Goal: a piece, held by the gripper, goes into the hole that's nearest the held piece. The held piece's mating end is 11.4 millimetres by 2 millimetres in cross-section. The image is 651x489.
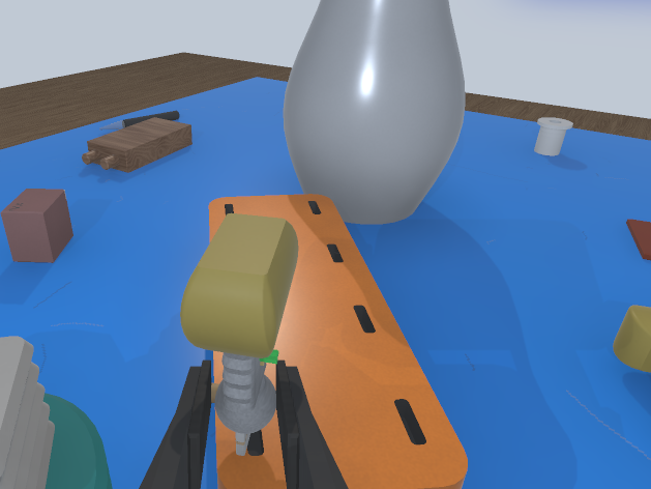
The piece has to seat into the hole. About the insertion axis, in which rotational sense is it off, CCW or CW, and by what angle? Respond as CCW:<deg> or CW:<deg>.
CW:17
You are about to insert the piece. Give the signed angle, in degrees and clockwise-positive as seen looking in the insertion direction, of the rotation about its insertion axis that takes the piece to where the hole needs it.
-17°
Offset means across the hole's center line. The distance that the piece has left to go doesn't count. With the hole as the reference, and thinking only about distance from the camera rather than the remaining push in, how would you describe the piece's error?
Closer to the camera than the target
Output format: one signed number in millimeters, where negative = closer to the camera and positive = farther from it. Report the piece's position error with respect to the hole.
-1.2
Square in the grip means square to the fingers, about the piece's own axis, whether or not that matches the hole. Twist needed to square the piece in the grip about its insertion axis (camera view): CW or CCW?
CCW
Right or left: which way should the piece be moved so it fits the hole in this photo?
right
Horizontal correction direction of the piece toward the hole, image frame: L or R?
R
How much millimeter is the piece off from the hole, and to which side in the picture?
1.7 mm to the left
